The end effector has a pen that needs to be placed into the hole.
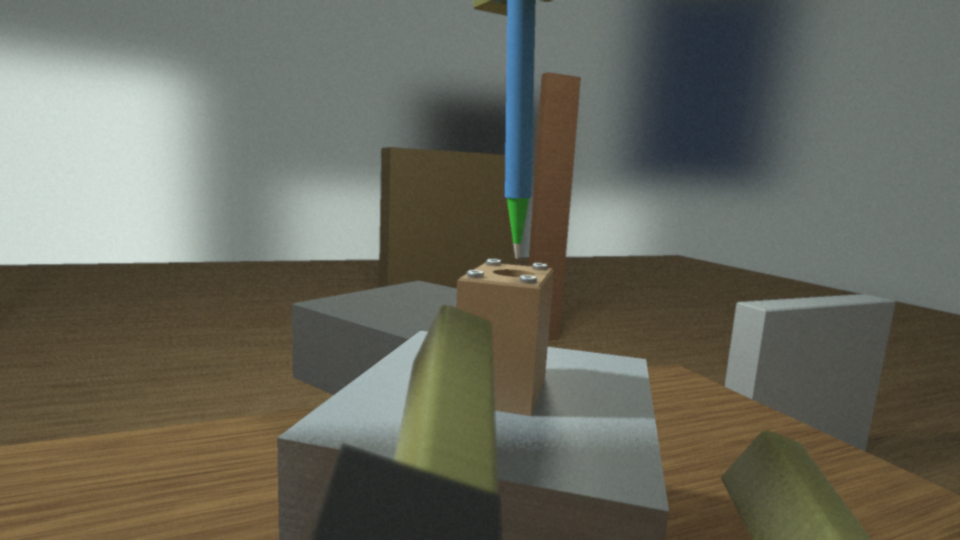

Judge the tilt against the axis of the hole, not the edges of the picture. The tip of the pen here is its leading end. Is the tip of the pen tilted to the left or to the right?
The tip is tilted to the right.
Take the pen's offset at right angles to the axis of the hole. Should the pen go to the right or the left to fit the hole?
It should go to the left.
